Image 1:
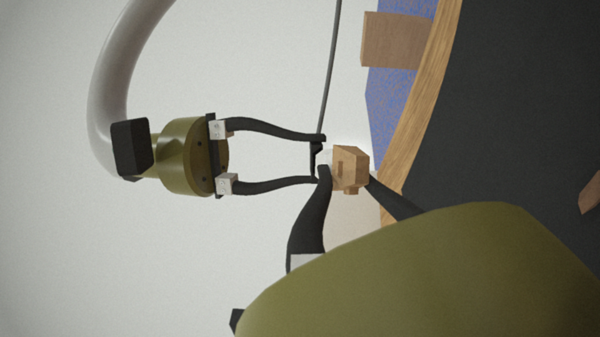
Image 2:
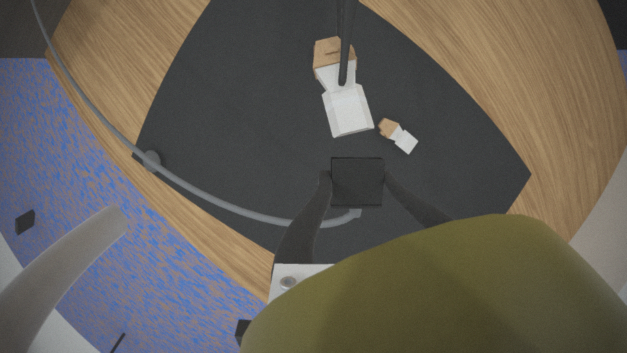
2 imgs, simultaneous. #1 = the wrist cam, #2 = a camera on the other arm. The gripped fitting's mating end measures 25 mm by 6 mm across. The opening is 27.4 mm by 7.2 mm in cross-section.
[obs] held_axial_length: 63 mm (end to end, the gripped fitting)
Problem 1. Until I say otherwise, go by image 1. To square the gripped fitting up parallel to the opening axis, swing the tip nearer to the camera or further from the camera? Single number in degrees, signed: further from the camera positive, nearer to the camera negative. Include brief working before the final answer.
Tip at [319, 165]
50 mm back along its center line: [350, 168]
If it were straight, that would be at [326, 190]
The difference has a component of 12.6 px nearer to the camera
At about 1.68 px/mm, that's 12.6 / 1.68 = 7.5 mm
Its back end leans asin(7.5 / 50) = 9° that way, so its tip points further from the camera
Answer: -9

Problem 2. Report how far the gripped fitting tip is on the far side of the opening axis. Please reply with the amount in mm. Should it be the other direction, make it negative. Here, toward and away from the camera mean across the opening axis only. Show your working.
Image 1: tip at [319, 165], opening at [317, 162]
Image 2: tip at [354, 131], opening at [357, 158]
Let g be the gap along the axis, d the offset away from image 1's camera, and s the offset to the right in image 1
s ≈ 0.9 mm
In image 1 it looks 2.2 mm out along the axis: 0.28 g + 0.96 d - 0.01 s = 2.2
In image 2 it looks 14.8 mm out along the axis: 0.99 g + 0.05 d + 0.11 s = 14.8
Solving: g = 15.0 mm, d = -2.1 mm
Answer: -2.1

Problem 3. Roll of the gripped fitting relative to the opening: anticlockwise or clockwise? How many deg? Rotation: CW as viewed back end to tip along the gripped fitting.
clockwise, 6°

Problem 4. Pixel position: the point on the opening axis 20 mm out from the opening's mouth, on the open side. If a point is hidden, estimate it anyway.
[319, 170]

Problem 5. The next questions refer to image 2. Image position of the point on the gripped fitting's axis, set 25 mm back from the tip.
[342, 92]

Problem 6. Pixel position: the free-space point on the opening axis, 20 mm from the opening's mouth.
[358, 122]

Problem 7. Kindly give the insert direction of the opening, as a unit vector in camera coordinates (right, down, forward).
[0.00, 0.98, 0.19]

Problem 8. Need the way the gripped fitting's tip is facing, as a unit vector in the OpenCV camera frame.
[0.23, 0.97, -0.10]

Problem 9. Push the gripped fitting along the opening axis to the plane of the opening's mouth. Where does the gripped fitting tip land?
[353, 157]

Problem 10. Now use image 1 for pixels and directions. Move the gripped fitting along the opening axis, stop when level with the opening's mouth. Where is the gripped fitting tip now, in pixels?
[317, 160]

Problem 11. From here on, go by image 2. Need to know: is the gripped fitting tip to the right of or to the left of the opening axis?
left

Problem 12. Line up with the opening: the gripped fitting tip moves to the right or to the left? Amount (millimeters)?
right, 2.2 mm
